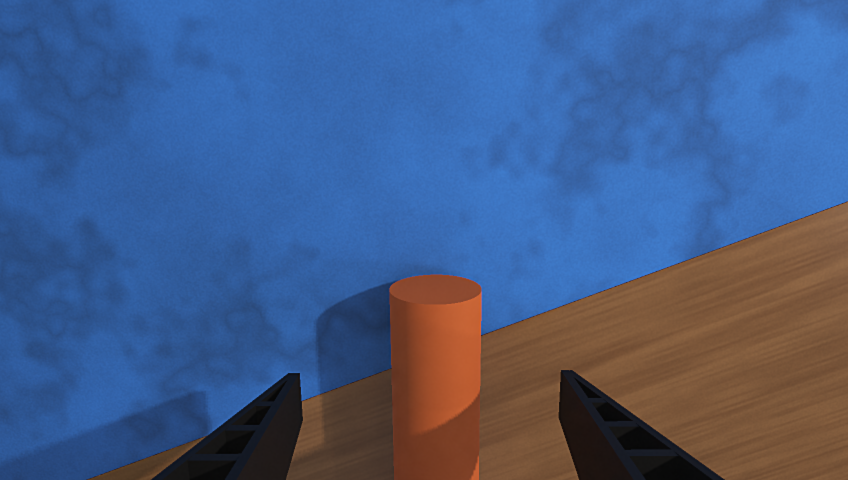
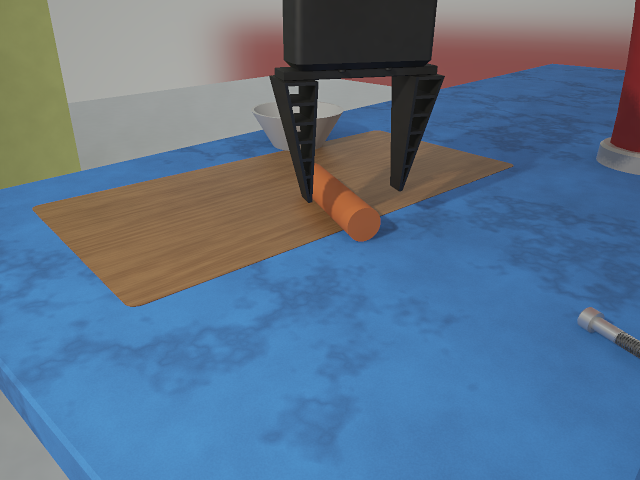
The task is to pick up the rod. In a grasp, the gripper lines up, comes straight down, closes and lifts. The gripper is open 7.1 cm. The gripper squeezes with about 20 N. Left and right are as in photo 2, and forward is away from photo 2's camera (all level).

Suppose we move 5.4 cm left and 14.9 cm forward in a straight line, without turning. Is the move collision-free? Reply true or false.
true
